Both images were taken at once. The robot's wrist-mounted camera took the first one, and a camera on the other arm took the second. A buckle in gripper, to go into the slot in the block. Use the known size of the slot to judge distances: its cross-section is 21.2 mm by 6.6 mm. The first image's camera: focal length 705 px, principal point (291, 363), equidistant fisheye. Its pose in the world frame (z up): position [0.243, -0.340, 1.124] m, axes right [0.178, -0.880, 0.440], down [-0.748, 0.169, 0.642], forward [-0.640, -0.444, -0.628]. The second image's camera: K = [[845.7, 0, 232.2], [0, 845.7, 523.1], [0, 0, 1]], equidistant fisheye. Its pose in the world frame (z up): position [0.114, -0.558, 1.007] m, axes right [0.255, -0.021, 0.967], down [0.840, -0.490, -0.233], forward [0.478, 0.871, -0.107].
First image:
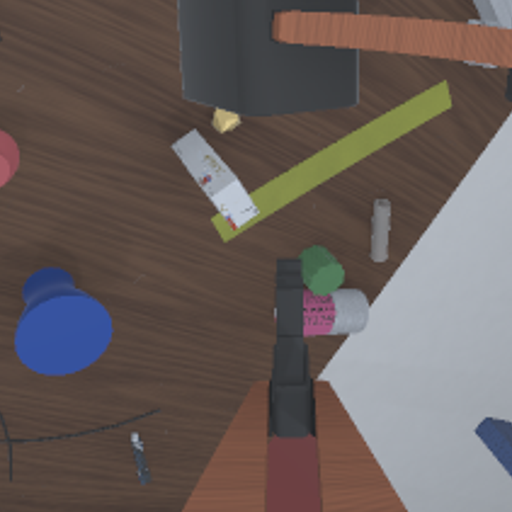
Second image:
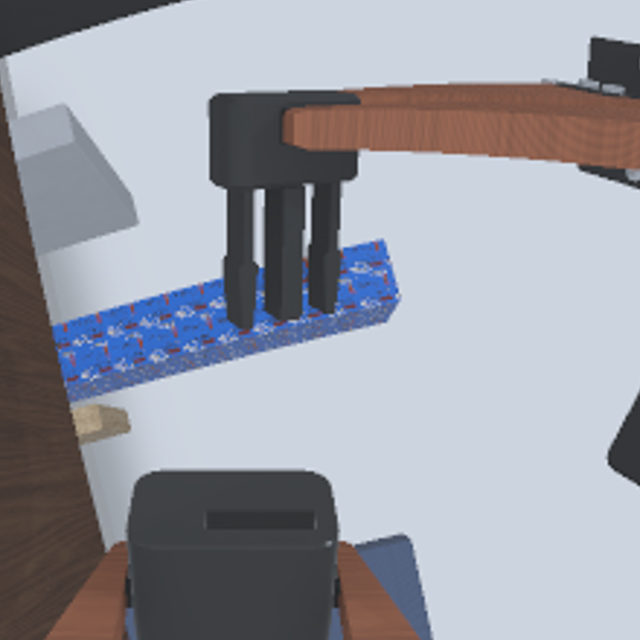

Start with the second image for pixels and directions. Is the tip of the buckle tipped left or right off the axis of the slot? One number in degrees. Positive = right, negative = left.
0
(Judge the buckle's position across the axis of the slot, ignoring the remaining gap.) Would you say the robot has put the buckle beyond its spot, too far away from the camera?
Yes
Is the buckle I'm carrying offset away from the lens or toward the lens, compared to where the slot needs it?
It's offset away from the lens.
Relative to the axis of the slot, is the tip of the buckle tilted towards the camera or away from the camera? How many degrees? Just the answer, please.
0°
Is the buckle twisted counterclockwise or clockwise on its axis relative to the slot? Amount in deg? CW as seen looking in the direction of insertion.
counterclockwise, 29°
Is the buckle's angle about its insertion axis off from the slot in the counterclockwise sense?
Yes.
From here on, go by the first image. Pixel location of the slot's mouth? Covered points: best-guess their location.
(297, 100)
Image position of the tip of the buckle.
(289, 273)
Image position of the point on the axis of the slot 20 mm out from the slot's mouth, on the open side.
(299, 186)
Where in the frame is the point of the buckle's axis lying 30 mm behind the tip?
(291, 383)
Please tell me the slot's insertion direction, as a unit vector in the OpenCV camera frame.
[-0.02, -0.87, -0.50]
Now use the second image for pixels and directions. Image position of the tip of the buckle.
(281, 316)
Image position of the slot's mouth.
(260, 519)
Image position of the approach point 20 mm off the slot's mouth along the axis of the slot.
(262, 427)
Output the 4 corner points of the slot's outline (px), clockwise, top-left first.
(205, 510), (314, 510), (317, 529), (204, 529)
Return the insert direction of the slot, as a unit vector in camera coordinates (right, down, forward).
[0.00, 0.82, 0.57]
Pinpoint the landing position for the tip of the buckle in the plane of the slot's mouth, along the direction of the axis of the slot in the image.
(276, 505)
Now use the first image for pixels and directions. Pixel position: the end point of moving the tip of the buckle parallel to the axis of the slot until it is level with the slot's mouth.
(284, 104)
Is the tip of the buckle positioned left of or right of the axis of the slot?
left
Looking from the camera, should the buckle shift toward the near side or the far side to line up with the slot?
Far side
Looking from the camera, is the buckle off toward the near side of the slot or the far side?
Near side
